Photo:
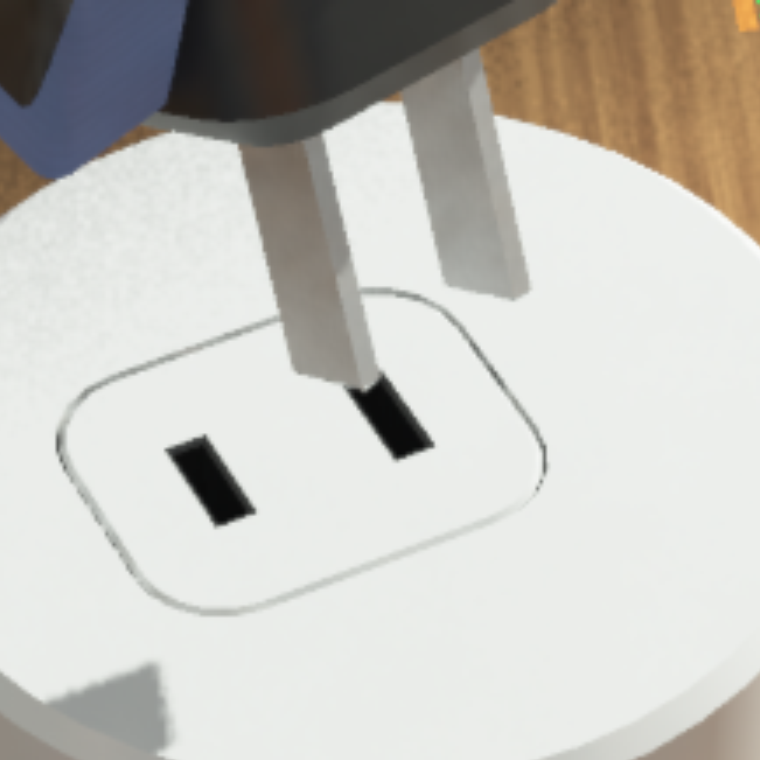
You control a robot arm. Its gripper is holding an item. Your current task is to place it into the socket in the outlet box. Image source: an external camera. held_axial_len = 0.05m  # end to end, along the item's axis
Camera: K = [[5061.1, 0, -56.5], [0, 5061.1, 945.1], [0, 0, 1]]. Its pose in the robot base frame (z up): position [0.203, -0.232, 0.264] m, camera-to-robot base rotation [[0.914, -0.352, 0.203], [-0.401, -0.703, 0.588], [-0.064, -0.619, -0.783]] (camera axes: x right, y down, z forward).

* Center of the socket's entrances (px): [300, 447]
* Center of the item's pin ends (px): [414, 336]
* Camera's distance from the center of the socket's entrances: 32.7 cm
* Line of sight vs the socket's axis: 44°
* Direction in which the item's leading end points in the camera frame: [0.25, 0.85, 0.47]
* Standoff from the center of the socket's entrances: 18 mm
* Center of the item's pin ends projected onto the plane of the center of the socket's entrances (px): [411, 536]
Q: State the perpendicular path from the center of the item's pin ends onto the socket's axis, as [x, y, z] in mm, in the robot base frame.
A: [-2.9, 10.1, 0.0]
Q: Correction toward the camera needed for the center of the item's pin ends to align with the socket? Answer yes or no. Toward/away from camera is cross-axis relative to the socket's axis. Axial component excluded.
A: No
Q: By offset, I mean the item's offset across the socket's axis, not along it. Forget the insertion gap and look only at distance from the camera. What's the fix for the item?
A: Move it away from the camera.
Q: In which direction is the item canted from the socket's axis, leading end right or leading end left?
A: Right
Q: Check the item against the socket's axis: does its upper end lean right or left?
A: Left
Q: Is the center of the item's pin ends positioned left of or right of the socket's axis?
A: Right
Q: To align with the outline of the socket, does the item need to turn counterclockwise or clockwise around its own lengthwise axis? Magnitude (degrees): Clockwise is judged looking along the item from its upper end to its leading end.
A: Clockwise, 18°
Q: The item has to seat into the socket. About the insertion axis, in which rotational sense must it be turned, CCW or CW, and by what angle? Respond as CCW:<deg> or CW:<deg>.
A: CW:18
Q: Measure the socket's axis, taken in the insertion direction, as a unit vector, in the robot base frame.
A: [0.00, 0.00, -1.00]
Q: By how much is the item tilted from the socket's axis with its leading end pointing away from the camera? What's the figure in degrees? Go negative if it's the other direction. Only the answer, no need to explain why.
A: -22
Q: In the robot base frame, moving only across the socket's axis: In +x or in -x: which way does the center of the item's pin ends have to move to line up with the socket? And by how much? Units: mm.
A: -x, 3 mm
